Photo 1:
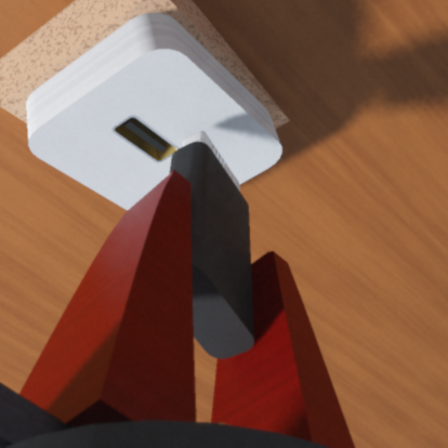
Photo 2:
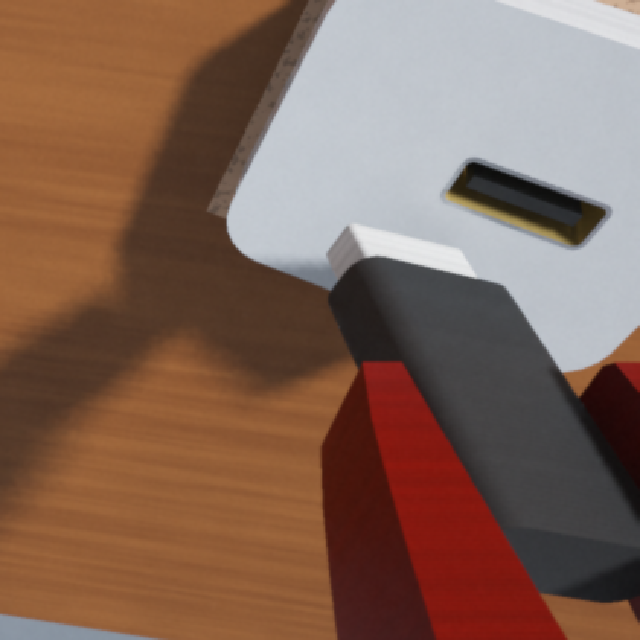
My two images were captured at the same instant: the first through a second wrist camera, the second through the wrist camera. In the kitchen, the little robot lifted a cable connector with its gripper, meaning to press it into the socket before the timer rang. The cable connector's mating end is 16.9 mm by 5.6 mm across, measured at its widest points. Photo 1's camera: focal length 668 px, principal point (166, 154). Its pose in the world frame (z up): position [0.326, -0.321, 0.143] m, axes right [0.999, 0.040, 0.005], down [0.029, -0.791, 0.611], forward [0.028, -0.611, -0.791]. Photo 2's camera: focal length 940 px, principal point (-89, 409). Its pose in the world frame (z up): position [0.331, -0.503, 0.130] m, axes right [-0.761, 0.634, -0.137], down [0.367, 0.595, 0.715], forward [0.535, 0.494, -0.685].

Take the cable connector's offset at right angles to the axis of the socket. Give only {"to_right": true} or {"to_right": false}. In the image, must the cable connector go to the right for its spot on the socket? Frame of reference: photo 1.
{"to_right": false}

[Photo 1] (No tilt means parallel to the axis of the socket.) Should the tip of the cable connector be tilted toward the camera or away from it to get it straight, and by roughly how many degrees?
Toward the camera, 22°

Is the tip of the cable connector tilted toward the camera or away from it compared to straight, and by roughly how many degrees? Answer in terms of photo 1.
Away from the camera, 22°

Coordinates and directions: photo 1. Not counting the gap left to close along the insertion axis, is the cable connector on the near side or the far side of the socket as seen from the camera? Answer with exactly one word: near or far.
far

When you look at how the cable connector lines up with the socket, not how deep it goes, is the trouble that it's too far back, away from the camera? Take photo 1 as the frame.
Yes

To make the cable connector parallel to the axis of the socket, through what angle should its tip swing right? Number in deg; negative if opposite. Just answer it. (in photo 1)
-11

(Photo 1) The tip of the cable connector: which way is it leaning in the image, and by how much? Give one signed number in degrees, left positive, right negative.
-11°

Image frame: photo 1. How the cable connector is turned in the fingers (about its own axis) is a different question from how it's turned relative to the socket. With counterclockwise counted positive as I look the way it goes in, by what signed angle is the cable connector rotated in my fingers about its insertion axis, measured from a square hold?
-15°

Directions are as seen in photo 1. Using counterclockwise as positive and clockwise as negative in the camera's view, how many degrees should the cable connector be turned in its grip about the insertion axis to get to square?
+15°

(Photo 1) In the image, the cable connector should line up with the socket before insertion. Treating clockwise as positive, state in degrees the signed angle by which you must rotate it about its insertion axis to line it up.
-5°

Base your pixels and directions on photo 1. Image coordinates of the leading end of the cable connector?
(211, 162)

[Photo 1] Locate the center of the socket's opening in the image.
(146, 140)

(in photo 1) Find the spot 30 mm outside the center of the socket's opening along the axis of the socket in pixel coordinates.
(169, 251)

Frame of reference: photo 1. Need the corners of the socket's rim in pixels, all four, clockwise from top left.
(112, 129), (132, 115), (178, 150), (158, 162)

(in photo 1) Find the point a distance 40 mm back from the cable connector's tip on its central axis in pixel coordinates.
(206, 280)

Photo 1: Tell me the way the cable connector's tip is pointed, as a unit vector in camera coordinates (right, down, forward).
[0.08, -0.52, 0.85]

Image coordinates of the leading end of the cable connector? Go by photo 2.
(392, 252)

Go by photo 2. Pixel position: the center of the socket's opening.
(523, 204)

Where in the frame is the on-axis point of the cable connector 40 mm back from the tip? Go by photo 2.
(528, 499)

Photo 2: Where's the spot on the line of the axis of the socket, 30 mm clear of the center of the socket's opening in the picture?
(533, 343)

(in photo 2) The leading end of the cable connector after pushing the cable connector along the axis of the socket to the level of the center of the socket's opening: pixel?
(395, 228)

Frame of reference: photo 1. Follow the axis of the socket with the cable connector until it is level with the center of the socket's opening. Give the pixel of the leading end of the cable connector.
(206, 142)

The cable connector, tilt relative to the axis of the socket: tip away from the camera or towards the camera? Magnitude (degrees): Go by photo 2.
towards, 12°

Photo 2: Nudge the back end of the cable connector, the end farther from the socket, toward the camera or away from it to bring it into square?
Toward the camera
